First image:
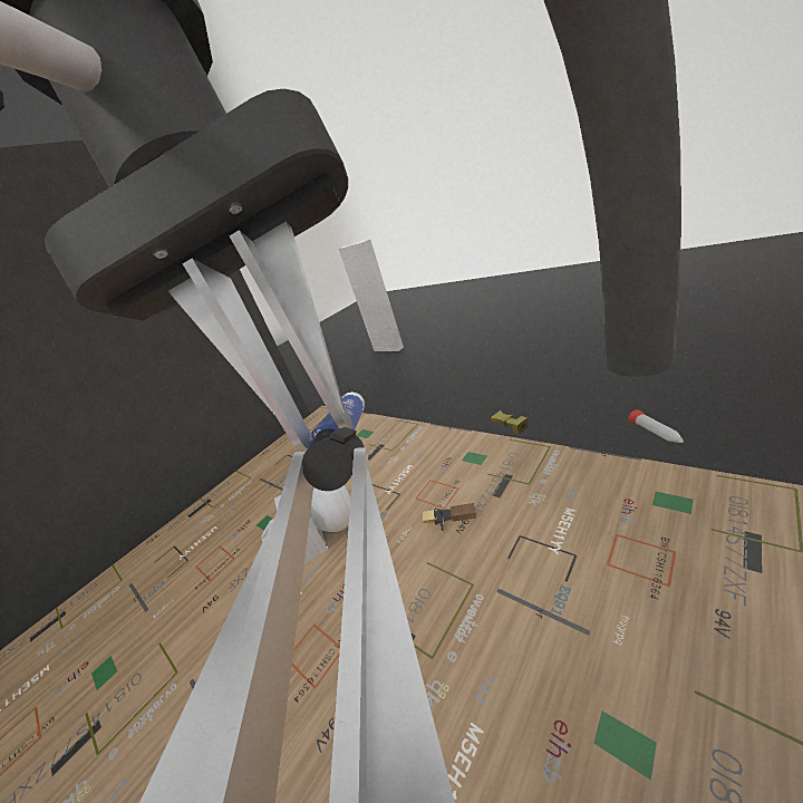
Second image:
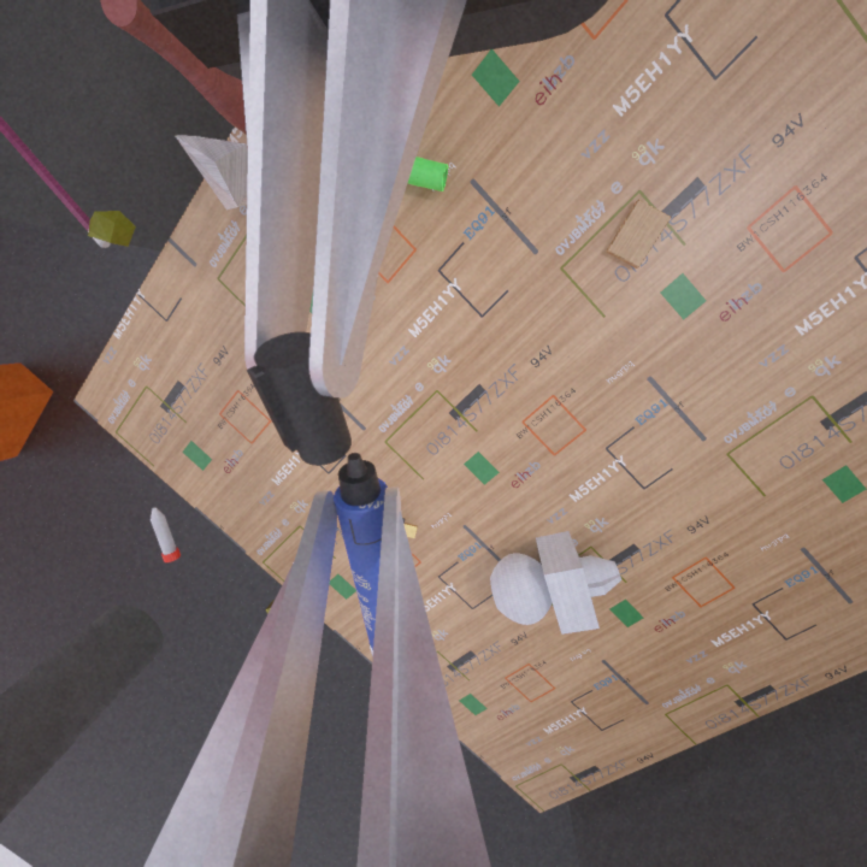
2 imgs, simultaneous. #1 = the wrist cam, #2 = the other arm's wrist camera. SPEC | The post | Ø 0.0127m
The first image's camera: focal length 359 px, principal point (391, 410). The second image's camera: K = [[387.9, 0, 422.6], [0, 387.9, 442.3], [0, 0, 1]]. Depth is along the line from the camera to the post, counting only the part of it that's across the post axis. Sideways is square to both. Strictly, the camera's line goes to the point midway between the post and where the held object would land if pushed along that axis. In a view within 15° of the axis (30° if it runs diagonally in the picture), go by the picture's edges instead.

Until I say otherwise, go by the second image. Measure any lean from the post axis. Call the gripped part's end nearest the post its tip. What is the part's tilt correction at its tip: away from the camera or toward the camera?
The tip needs 9° toward the camera.
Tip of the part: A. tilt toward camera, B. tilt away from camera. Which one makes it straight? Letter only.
A
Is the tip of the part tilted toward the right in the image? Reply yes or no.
yes
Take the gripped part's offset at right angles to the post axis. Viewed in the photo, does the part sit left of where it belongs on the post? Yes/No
Yes
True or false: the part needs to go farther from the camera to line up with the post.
False
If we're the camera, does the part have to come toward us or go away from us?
toward us
